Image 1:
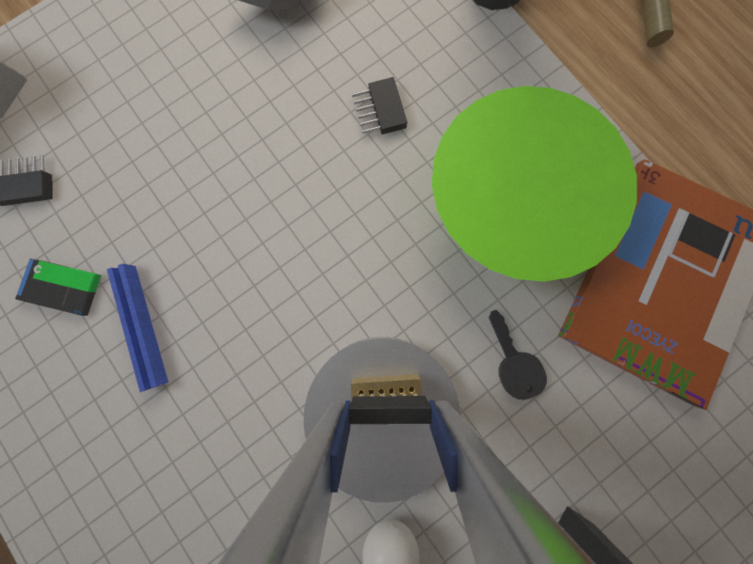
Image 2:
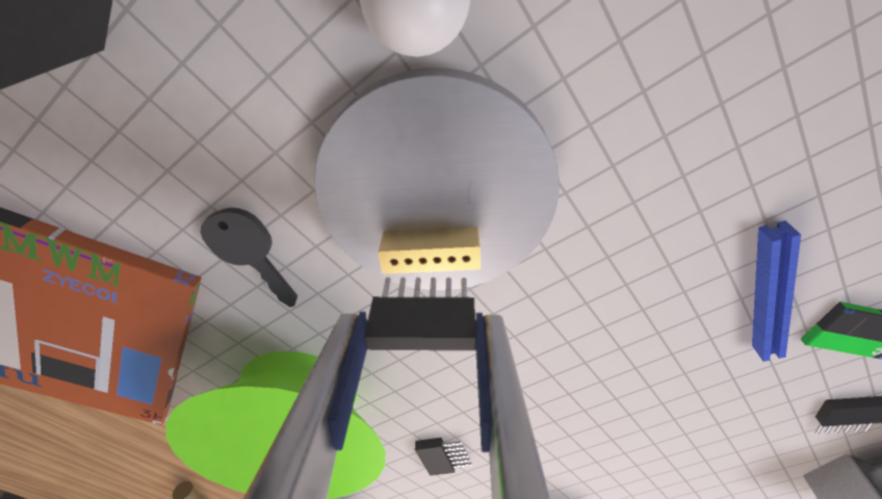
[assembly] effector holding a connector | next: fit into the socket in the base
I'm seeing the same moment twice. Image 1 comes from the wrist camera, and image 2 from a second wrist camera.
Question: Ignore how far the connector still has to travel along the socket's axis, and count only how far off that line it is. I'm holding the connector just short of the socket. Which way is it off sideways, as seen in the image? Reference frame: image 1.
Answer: Right.

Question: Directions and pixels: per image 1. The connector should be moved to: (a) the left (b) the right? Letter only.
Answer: a

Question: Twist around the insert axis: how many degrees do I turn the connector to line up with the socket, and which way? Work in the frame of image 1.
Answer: 3°, counterclockwise

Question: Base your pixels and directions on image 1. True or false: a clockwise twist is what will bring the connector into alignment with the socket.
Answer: False

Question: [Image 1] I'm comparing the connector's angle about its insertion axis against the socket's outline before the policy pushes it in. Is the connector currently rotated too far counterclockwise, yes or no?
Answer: No.
